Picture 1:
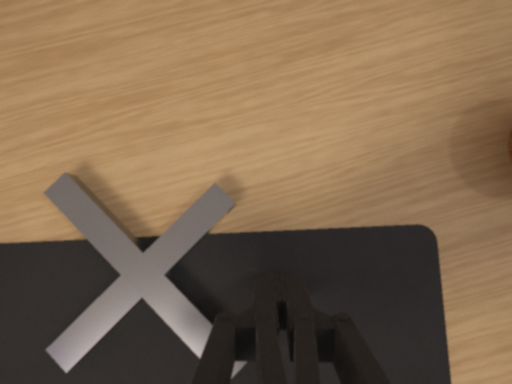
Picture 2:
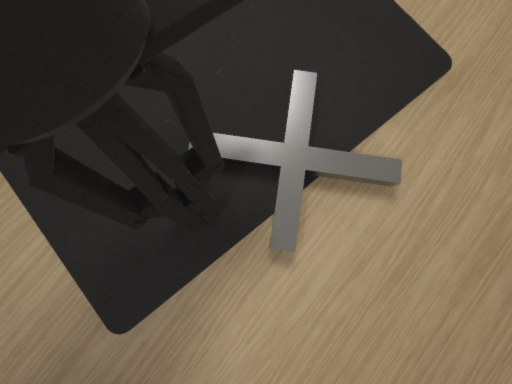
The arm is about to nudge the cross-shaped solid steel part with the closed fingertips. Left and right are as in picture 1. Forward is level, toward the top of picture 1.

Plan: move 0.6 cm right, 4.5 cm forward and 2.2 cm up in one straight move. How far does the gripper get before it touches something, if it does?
All the way

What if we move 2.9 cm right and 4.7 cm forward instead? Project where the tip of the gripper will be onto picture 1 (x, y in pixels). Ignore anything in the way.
(335, 193)

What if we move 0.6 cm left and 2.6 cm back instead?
(267, 342)

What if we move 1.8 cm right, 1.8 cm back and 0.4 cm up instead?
(317, 328)

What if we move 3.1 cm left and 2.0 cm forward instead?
(215, 246)
